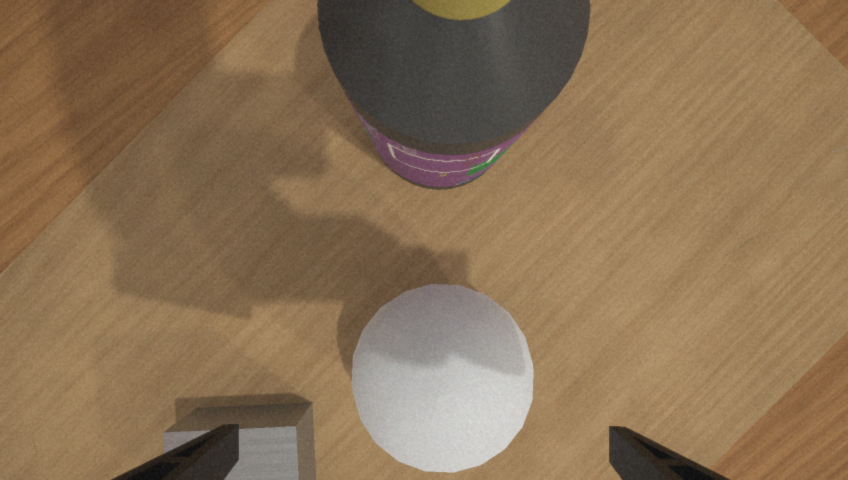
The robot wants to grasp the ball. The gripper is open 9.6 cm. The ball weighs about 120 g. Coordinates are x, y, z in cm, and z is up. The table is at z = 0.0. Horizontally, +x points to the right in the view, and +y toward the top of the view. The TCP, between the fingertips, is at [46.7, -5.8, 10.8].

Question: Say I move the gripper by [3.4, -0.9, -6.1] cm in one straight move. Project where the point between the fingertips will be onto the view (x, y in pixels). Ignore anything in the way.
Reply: [511, 399]

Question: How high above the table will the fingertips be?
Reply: 4.6 cm

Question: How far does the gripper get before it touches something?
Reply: About 5.7 cm

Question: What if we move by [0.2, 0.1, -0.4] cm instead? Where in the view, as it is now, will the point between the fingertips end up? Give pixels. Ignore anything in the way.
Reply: [429, 433]

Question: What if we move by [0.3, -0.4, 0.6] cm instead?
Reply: [437, 470]

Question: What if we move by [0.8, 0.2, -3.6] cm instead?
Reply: [448, 392]
